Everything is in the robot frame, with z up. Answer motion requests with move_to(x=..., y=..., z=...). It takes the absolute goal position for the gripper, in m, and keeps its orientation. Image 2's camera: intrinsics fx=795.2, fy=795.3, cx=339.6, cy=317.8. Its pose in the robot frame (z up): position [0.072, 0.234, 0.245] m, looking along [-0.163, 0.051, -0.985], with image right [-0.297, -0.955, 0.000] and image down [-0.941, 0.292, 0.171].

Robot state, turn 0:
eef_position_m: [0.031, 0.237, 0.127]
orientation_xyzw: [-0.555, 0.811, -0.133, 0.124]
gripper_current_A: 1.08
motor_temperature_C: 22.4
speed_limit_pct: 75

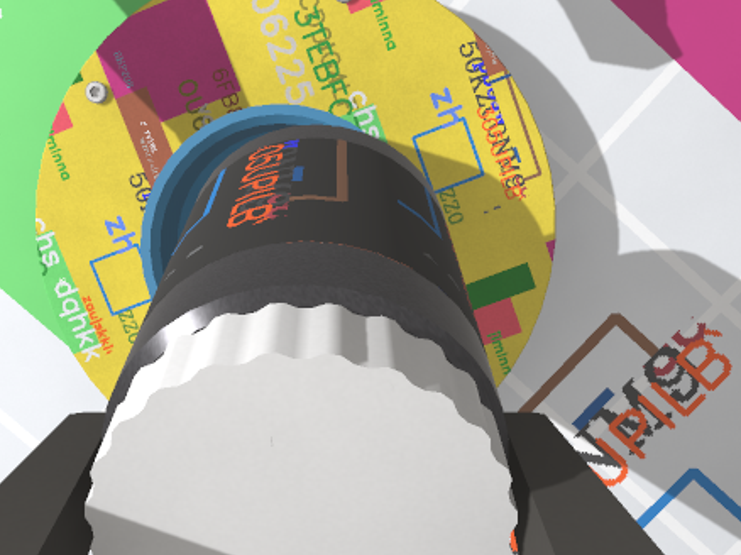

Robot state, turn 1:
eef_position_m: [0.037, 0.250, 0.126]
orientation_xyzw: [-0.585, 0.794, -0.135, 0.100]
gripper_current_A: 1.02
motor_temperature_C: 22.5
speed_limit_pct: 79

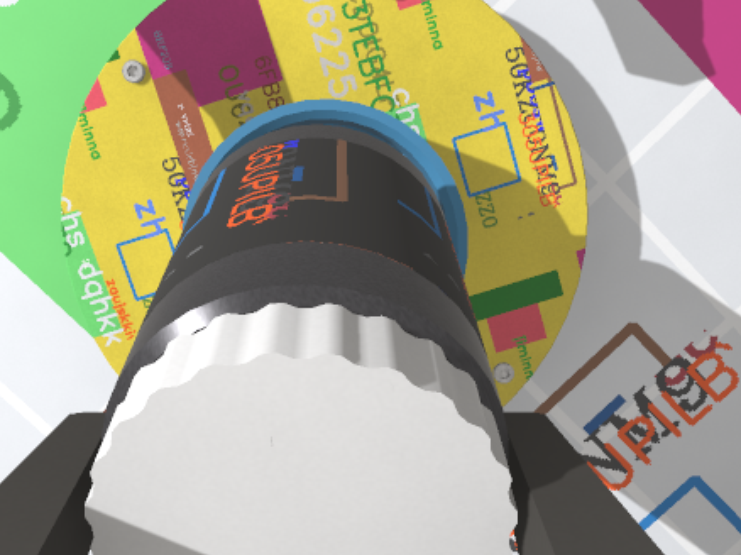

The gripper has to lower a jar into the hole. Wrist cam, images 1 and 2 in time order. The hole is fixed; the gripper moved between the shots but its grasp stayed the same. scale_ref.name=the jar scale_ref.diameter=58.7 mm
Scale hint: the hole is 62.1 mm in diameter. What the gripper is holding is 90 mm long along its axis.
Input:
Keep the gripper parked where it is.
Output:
move_to(x=0.037, y=0.250, z=0.126)
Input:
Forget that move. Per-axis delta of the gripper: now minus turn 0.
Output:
[0.006, 0.013, -0.001]
